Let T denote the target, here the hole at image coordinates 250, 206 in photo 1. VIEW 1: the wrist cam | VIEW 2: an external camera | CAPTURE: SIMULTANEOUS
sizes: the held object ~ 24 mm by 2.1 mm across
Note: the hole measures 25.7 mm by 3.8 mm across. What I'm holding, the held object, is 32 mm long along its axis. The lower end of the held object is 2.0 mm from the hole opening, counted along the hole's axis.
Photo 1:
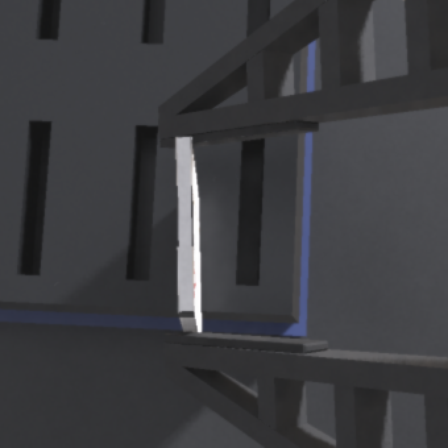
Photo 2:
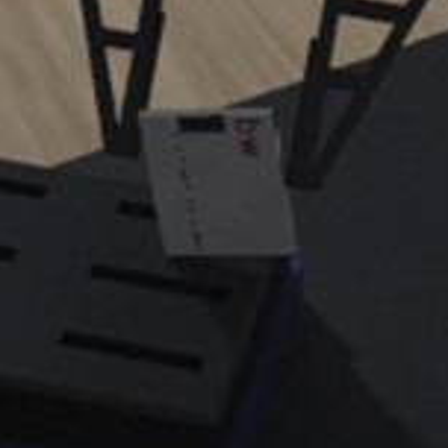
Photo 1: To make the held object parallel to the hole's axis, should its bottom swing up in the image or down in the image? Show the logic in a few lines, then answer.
Bottom at [193, 271]
30 mm back along its center line: [185, 225]
If it were straight, that would be at [184, 261]
The difference has a component of 36.1 px up in the image
At about 7.53 px/mm, that's 36.1 / 7.53 = 4.8 mm
Its rear end leans asin(4.8 / 30) = 9° that way, so its bottom points down in the image
Final answer: Up
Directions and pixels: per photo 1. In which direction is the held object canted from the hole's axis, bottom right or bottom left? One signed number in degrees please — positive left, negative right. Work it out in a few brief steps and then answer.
Bottom at [193, 271]
30 mm back along its center line: [185, 225]
If it were straight, that would be at [184, 261]
The difference has a component of 0.6 px right
At about 7.5 px/mm, that's 0.6 / 7.5 = 0.1 mm
Its rear end leans asin(0.1 / 30) = 0° that way
Final answer: 0
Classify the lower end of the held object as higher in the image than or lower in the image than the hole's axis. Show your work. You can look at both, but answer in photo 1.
Bottom at [193, 271], hole at [250, 206]
Gap along the axis ≈ 2.0 mm
Pushed straight in, it lands at [193, 271]
Its miss has a component of 64.9 px down in the image
Scale that way ≈ 6.11 px/mm
Offset = 64.9 / 6.11 = 10.6 mm
Final answer: Lower
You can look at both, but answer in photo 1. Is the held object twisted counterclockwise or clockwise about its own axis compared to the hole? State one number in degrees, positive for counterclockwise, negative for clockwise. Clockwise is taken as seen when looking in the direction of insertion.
+4
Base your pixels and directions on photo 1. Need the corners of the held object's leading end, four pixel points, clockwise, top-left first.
[185, 199], [198, 199], [201, 346], [188, 346]
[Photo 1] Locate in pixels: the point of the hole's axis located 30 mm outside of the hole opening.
[254, 183]
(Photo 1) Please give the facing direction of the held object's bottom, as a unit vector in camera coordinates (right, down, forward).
[0.01, 0.33, 0.94]
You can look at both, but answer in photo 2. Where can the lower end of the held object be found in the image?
[231, 251]
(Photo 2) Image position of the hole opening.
[184, 218]
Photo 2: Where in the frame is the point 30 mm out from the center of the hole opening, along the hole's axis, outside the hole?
[185, 91]
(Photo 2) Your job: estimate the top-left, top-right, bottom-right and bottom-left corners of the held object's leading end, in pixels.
[167, 247], [297, 248], [295, 256], [165, 255]
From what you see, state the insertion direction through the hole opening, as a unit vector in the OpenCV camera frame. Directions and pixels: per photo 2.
[-0.01, 0.84, 0.55]
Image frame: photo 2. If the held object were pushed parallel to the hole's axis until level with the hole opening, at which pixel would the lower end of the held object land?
[230, 260]
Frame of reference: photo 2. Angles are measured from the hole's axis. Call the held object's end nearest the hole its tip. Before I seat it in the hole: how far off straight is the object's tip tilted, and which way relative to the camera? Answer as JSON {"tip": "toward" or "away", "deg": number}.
{"tip": "toward", "deg": 2}
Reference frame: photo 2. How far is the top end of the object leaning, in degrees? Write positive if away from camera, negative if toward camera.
+2°
